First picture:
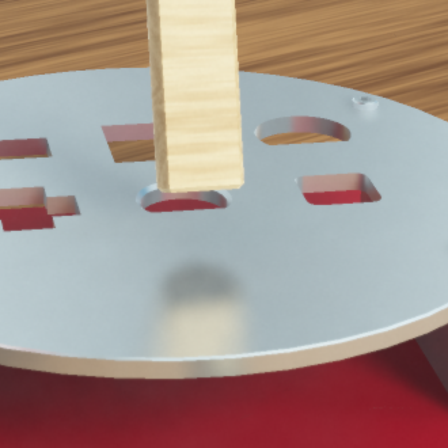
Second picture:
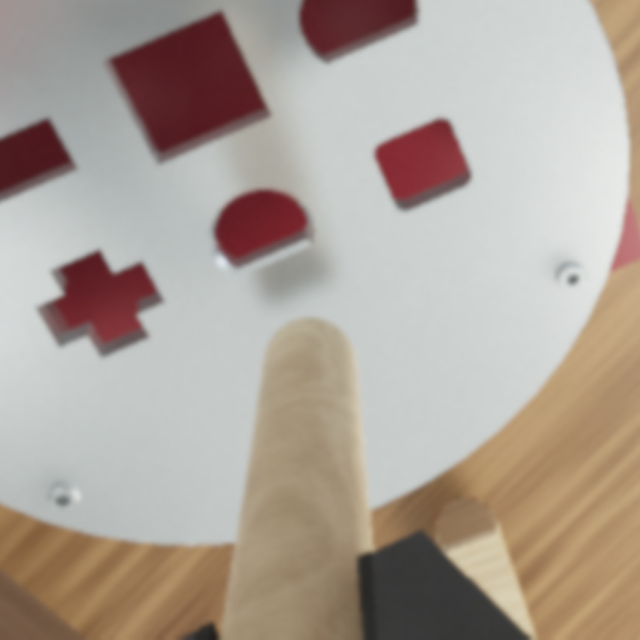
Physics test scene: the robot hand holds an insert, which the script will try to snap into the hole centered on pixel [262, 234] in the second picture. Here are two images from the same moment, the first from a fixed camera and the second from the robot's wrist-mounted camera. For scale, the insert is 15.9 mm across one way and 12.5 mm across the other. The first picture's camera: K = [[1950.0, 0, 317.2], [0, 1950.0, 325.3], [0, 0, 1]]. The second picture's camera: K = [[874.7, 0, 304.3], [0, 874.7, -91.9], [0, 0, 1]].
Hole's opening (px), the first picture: (183,198)
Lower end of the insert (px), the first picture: (200,189)
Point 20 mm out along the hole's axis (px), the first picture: (183,100)
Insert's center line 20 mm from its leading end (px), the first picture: (194,79)
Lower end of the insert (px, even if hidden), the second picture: (309,363)
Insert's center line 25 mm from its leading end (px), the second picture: (307,443)
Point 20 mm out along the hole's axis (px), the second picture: (270,314)
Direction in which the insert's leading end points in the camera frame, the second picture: [0.02, 0.07, 1.00]
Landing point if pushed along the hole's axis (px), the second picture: (303,321)
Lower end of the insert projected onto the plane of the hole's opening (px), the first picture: (200,240)
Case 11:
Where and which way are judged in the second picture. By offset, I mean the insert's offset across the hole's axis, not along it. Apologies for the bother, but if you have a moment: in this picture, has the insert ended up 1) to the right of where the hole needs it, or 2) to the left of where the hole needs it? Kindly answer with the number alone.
1
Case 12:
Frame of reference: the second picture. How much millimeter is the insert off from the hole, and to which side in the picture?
5.2 mm to the right
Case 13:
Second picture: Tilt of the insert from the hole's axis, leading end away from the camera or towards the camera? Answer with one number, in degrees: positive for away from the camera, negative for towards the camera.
19
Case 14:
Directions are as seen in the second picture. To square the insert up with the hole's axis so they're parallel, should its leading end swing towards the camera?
Yes
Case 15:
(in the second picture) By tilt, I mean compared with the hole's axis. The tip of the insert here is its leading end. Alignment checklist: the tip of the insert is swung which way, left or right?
right
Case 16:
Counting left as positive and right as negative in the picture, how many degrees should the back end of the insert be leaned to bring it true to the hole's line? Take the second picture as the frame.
-5°
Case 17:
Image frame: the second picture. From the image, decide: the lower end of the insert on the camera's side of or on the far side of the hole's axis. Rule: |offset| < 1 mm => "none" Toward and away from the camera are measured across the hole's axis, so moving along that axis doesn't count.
Far side
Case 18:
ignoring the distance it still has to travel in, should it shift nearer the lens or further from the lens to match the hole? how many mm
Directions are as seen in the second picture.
nearer the lens, 19.2 mm
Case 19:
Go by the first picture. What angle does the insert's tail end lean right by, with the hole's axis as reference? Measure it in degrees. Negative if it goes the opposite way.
-3
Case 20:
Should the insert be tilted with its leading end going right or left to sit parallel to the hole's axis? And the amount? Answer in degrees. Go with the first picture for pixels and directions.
3° left
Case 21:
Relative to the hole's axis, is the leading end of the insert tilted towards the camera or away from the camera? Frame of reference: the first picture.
Towards
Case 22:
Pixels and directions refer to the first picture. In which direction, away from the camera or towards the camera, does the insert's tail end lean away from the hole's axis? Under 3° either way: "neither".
Away
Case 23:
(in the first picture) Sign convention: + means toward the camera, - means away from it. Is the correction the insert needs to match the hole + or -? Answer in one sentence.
The correction is -.
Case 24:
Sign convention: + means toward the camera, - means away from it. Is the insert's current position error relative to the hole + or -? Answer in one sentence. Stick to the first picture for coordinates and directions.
The error is +.
